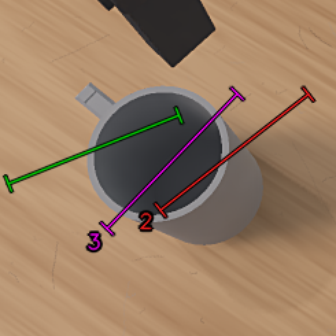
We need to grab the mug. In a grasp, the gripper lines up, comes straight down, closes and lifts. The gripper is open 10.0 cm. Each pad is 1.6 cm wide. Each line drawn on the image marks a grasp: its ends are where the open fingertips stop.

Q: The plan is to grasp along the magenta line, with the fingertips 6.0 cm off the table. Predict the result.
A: It's held firmly, and lifts cleanly.
